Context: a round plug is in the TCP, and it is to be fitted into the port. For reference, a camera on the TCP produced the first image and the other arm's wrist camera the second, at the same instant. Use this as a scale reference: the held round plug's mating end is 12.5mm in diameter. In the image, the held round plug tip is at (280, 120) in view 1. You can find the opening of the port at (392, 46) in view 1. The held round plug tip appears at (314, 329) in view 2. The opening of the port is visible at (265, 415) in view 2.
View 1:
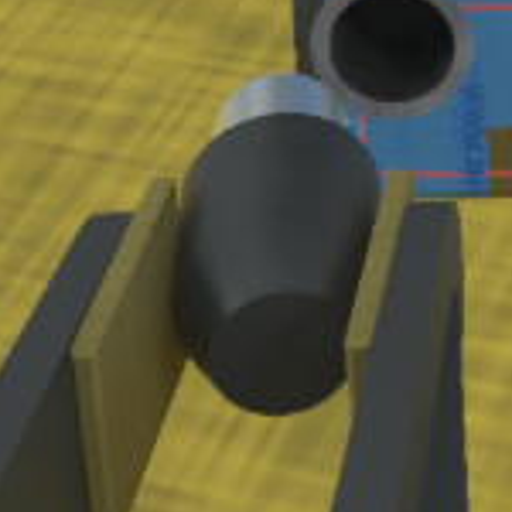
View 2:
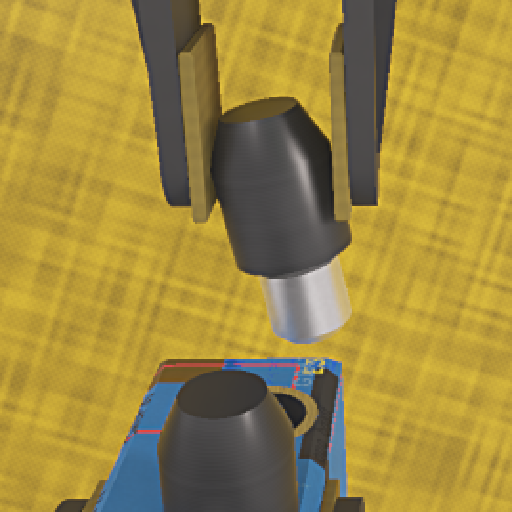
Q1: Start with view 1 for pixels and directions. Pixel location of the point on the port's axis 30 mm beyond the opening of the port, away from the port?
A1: (348, 197)

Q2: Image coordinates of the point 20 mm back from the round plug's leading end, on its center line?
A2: (282, 237)

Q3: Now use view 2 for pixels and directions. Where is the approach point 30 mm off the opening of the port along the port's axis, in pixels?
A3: (253, 247)

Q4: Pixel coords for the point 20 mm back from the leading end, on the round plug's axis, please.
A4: (284, 213)

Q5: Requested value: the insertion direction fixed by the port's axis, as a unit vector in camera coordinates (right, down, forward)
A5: [-0.01, 0.93, 0.38]

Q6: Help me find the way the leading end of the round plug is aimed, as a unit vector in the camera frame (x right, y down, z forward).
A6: [0.18, 0.92, 0.34]

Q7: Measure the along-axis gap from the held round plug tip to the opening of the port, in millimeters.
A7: 15.8

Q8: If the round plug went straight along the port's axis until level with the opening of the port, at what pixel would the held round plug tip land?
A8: (319, 415)

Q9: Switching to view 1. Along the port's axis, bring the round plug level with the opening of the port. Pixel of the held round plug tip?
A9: (308, 46)

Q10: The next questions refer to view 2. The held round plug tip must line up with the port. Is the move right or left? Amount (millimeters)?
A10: 8.6 mm left

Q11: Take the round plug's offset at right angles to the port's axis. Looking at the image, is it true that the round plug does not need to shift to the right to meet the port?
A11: Yes

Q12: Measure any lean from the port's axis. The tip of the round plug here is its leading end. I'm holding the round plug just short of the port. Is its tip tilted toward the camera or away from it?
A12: Toward the camera.

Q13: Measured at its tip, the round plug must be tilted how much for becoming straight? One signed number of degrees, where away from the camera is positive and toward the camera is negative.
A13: +4°

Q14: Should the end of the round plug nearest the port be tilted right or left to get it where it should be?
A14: left

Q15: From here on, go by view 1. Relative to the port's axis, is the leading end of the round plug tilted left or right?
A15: left

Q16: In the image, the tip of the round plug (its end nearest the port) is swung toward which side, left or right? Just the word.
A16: left
